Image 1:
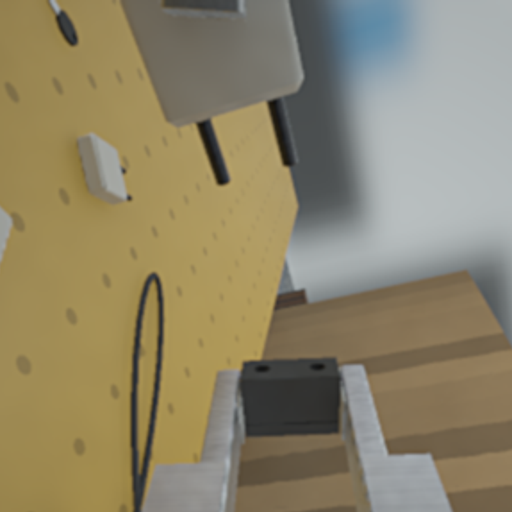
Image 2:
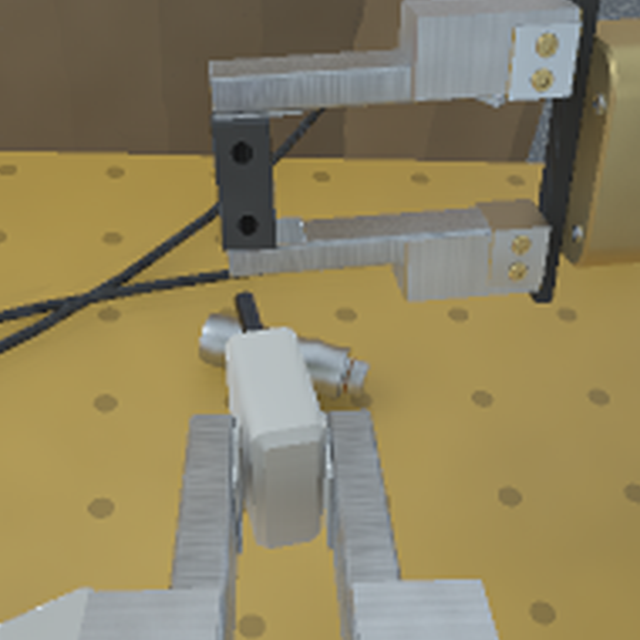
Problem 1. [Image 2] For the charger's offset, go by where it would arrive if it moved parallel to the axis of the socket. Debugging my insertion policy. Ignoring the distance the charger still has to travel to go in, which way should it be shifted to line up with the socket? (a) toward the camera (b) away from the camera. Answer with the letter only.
a
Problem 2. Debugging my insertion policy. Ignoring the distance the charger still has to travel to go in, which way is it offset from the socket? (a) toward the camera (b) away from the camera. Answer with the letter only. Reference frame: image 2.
b
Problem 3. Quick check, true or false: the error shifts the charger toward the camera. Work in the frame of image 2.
False
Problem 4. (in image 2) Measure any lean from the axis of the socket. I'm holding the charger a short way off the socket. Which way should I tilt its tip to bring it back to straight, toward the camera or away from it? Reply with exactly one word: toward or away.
away
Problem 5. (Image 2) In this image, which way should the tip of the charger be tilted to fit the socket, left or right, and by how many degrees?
Right, 12 degrees
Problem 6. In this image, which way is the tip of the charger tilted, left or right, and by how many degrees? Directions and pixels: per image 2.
Left, 12 degrees
